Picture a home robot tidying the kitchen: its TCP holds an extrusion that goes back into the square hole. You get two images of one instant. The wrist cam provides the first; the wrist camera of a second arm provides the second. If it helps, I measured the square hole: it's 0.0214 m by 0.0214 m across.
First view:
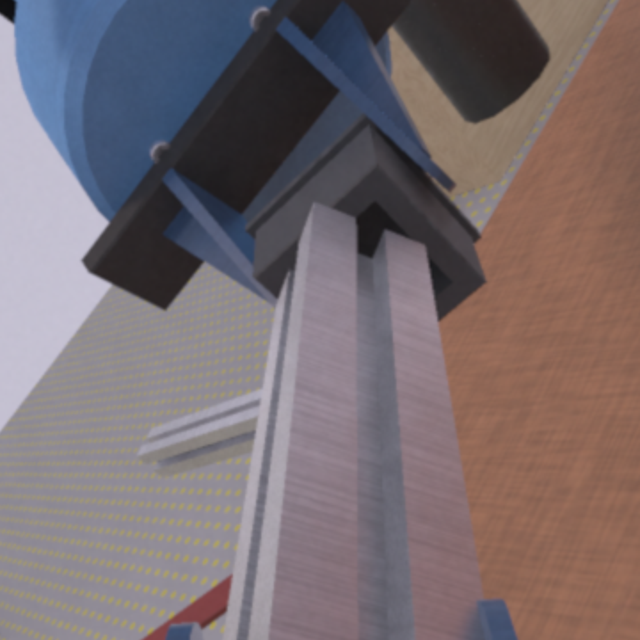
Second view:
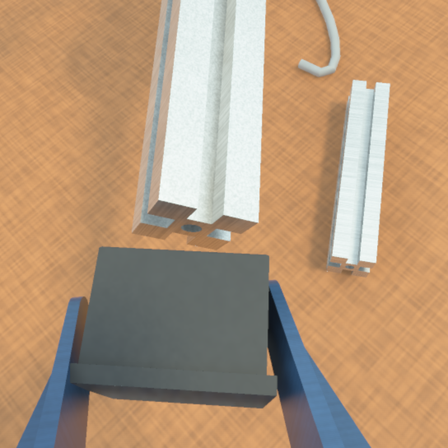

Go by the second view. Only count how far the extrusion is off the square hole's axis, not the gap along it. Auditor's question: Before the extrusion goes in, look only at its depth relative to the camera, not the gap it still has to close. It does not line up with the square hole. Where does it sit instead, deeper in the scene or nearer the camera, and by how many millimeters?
Nearer the camera, 6.5 mm
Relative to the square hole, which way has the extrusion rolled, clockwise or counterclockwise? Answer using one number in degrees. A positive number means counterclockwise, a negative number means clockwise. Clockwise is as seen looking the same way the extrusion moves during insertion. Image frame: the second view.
25.7
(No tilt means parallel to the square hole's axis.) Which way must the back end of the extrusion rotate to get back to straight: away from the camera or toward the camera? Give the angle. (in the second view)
Away from the camera, 4.1°
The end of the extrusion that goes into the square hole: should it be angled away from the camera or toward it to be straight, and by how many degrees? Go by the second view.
Toward the camera, 4.1°
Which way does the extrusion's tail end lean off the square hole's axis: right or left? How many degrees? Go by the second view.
0.7 degrees left
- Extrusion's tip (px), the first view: (349, 276)
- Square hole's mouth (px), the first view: (371, 280)
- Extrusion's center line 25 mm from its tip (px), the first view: (348, 339)
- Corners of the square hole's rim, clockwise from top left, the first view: (288, 278), (375, 200), (453, 282), (368, 353)
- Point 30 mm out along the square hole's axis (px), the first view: (383, 363)
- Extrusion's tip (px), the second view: (191, 228)
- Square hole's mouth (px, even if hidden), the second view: (190, 277)
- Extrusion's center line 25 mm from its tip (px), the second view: (200, 123)
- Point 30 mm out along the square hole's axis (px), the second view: (202, 157)
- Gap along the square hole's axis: 8.3 mm
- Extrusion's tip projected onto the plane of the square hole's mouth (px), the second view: (187, 266)
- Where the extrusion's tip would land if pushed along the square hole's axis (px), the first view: (347, 256)
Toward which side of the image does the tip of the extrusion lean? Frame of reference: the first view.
Right
